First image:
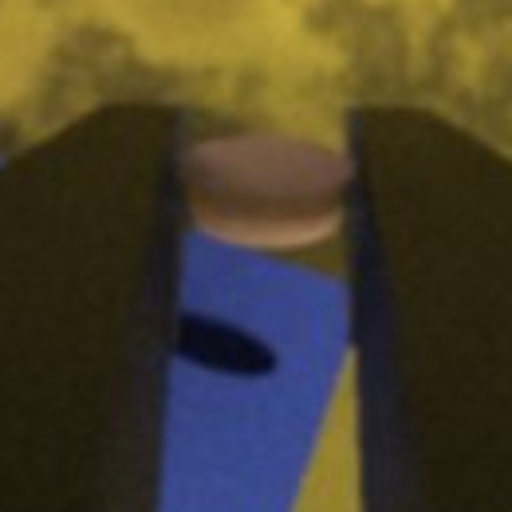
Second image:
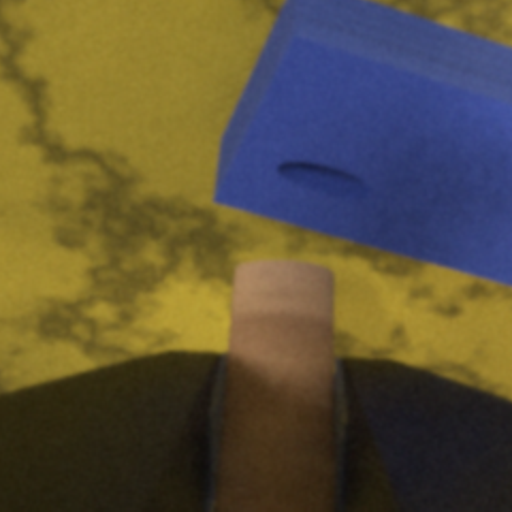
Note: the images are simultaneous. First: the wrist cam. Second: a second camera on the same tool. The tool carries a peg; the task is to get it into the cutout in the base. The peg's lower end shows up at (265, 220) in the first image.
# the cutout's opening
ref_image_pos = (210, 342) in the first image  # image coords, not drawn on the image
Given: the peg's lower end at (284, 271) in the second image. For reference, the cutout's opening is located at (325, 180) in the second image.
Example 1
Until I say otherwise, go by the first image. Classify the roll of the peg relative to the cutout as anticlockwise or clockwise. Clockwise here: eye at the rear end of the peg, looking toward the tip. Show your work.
Across its tip, its midline runs from (196, 219) to (334, 221)
Matched to the cutout, that would run from (200, 197) to (330, 244)
So it's rolled about 19° anticlockwise
So: Anticlockwise
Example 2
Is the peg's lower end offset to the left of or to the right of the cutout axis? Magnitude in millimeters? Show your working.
Tip at (265, 220), cutout at (210, 342)
Gap along the axis ≈ 6.2 mm
Pushed straight in, it lands at (265, 229)
Its miss has a component of 54.4 px to the right
Scale that way ≈ 10.84 px/mm
Offset = 54.4 / 10.84 = 5.0 mm
So: 5.0 mm right
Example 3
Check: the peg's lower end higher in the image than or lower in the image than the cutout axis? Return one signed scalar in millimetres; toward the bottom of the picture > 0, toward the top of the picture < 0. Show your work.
Tip at (265, 220), cutout at (210, 342)
Gap along the axis ≈ 6.2 mm
Pushed straight in, it lands at (265, 229)
Its miss has a component of 113.1 px toward the top of the picture
Scale that way ≈ 10.84 px/mm
Offset = 113.1 / 10.84 = 10.4 mm
So: -10.4
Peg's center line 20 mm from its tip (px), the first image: (265, 192)
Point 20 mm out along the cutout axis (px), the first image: (204, 327)
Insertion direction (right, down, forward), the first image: [0.01, 0.17, 0.98]
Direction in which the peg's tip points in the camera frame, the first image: [0.01, 0.17, 0.99]
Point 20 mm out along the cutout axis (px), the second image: (325, 308)
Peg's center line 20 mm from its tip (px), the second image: (278, 410)
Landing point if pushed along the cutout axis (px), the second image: (285, 235)
